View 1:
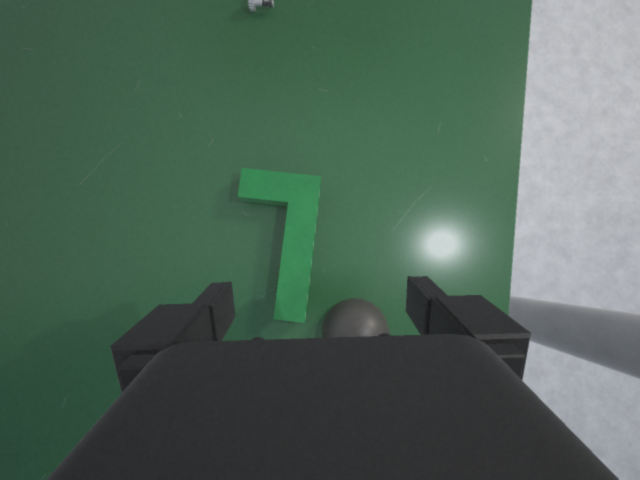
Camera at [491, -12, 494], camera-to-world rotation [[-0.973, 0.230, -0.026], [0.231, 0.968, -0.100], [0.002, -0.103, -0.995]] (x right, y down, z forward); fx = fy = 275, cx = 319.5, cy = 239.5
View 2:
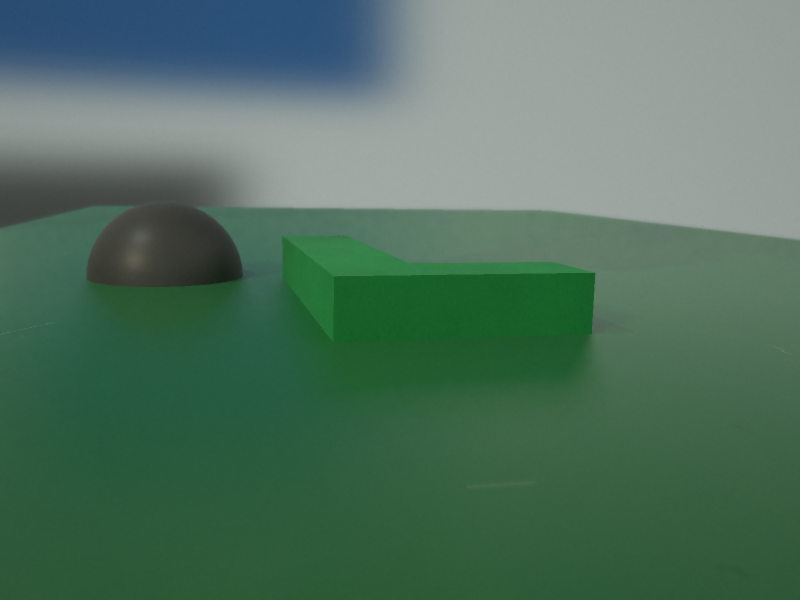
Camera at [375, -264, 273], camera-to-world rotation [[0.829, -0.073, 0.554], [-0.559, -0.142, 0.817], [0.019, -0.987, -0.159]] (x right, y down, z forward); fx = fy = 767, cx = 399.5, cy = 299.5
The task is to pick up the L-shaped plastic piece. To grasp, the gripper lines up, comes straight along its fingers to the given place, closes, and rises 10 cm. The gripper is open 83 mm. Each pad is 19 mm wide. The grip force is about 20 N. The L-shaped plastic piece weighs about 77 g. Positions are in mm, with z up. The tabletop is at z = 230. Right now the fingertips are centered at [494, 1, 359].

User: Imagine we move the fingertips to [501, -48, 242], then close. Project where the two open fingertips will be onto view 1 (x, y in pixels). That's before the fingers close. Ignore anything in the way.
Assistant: [254, 234] and [344, 231]

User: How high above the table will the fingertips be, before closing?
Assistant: 12 mm

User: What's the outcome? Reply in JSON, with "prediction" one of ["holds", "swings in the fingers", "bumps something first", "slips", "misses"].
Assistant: {"prediction": "holds"}

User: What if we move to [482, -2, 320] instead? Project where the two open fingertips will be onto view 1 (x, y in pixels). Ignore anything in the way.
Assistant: [270, 281] and [403, 277]

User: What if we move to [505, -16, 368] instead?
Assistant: [197, 269] and [379, 263]
